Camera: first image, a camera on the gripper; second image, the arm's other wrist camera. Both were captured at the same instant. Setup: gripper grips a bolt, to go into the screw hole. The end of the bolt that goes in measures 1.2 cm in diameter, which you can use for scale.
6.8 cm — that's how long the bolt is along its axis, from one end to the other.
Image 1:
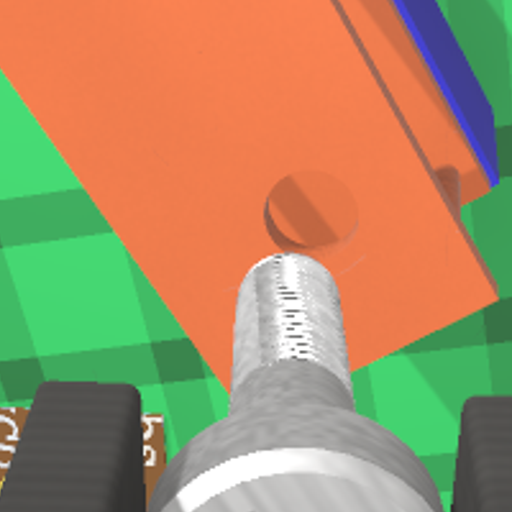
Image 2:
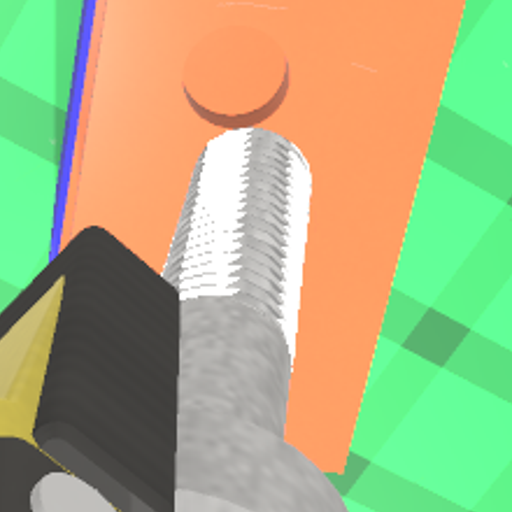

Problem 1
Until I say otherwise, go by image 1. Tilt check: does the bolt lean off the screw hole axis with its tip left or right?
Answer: Left
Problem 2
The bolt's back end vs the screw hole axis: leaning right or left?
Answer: Right
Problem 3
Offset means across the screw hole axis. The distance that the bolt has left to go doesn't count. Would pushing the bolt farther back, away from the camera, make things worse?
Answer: No
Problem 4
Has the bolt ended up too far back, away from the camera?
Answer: No
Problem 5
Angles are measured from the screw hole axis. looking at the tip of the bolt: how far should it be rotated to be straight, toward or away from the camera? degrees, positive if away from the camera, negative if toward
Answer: -8°
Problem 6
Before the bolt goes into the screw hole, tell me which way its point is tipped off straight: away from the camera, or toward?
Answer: Away
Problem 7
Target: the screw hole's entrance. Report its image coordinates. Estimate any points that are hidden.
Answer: (311, 216)
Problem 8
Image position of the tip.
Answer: (288, 301)
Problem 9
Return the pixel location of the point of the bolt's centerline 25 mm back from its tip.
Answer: (290, 380)
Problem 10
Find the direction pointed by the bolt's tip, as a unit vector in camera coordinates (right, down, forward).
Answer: [-0.03, -0.45, 0.89]
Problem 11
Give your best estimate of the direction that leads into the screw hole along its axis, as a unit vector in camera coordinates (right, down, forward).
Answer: [0.08, -0.56, 0.82]
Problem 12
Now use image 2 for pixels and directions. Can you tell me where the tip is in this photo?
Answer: (251, 180)
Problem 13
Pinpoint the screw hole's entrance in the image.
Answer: (236, 78)
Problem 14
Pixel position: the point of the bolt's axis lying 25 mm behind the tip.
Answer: (228, 300)
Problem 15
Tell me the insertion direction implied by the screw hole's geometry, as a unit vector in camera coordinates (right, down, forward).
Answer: [-0.06, -0.43, 0.90]
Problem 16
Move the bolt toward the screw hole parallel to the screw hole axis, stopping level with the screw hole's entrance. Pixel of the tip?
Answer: (230, 86)
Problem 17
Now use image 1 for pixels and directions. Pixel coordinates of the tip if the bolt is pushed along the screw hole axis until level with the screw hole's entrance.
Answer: (310, 207)
